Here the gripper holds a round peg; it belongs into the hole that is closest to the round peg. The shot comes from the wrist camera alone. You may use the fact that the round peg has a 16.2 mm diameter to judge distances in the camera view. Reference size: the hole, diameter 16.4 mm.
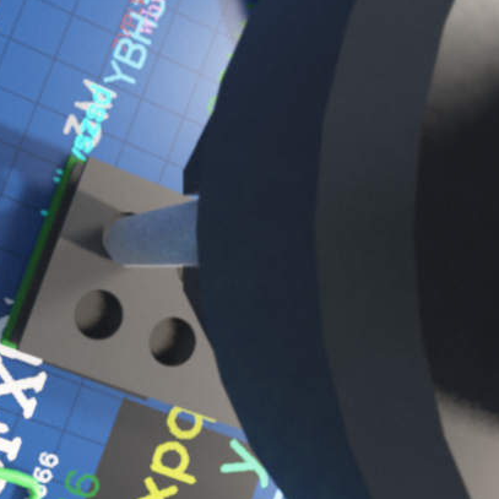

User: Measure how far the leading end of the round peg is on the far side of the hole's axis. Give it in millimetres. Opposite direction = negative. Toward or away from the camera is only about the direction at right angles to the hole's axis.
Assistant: 0.2

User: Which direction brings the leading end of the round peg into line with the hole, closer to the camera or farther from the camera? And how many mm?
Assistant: 0.2 mm closer

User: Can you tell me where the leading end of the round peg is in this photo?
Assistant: (129, 241)

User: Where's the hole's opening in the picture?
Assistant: (127, 237)

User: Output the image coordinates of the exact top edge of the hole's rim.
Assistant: (128, 211)

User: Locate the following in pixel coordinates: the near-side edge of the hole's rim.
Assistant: (102, 236)

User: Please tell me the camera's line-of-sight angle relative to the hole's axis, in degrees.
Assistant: 18

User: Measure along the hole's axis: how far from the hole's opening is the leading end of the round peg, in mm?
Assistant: 2.5 mm

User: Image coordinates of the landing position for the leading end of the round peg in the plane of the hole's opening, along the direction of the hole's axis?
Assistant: (127, 241)
